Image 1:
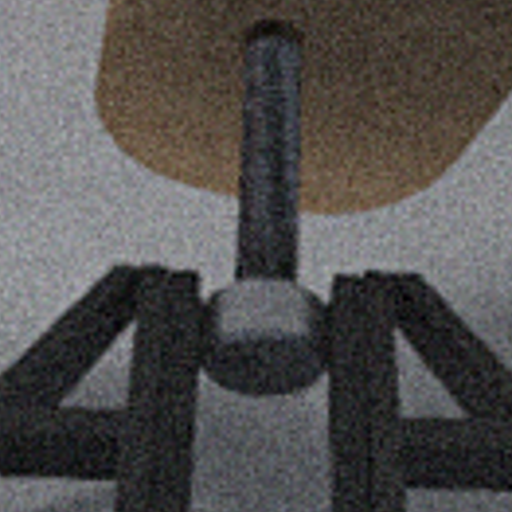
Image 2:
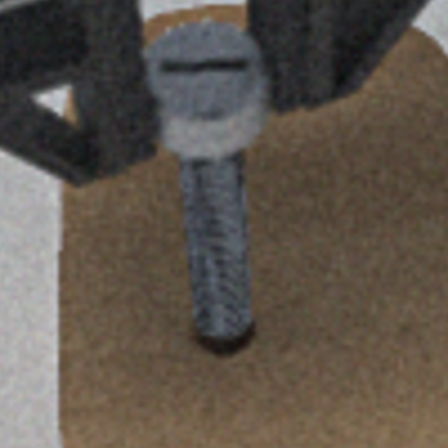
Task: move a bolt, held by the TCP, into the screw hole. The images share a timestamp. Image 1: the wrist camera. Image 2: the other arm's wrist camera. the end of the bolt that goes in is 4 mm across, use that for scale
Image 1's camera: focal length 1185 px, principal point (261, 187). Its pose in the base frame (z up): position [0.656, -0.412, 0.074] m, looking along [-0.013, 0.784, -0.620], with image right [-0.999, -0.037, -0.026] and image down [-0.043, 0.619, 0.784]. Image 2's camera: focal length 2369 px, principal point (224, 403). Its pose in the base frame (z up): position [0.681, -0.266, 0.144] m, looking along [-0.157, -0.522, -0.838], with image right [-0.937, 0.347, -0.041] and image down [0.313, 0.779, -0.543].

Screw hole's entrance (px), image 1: (273, 45)
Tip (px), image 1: (273, 56)
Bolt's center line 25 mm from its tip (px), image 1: (263, 368)
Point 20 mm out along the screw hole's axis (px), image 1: (267, 280)
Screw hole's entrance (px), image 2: (223, 325)
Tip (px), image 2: (222, 315)
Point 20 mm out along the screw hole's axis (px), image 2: (210, 134)
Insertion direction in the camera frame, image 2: [0.04, 0.54, 0.84]
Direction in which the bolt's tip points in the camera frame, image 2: [0.04, 0.54, 0.84]
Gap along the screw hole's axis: 1 mm
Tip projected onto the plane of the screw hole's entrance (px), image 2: (223, 325)
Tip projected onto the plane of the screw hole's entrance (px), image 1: (273, 45)
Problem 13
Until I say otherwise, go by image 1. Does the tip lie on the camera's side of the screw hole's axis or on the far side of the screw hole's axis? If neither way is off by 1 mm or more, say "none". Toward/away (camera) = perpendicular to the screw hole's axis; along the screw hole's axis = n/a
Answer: none
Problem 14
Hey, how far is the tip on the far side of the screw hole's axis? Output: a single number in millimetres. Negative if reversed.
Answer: 0
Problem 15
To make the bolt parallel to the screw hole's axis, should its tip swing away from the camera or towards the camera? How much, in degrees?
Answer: 0°
